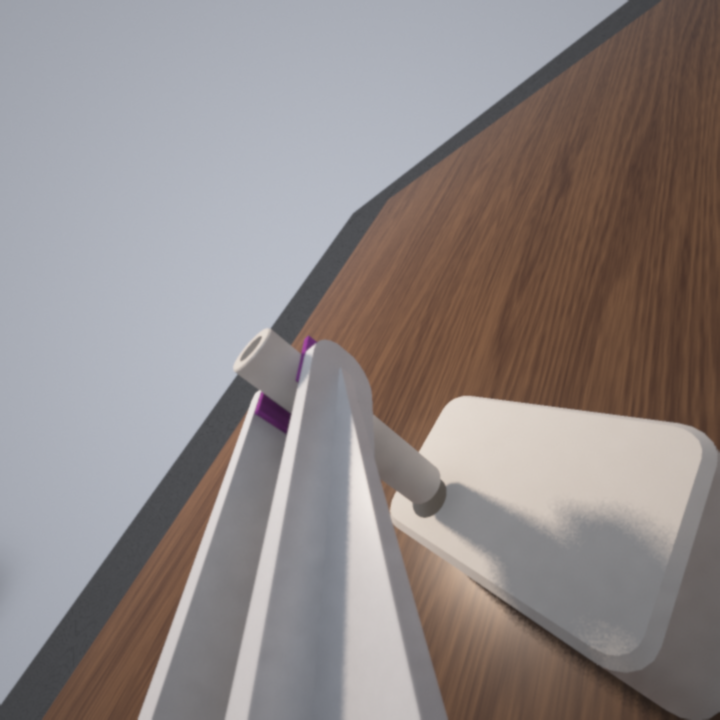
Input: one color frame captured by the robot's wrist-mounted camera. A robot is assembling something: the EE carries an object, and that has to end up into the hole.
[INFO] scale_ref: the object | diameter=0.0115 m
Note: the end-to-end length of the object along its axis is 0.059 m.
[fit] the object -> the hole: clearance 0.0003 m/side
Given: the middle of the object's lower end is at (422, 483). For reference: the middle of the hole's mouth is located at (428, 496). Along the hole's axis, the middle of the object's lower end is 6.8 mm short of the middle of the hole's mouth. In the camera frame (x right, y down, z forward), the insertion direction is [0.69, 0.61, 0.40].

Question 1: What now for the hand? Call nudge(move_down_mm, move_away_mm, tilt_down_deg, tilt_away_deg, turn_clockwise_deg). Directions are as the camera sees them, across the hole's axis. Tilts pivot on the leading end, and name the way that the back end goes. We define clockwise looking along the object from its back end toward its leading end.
nudge(1.9, 2.5, 0, 1, 0)
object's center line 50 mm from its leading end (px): (283, 374)
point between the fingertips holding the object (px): (315, 374)
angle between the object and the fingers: 91°
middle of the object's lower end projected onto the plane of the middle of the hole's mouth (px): (438, 495)
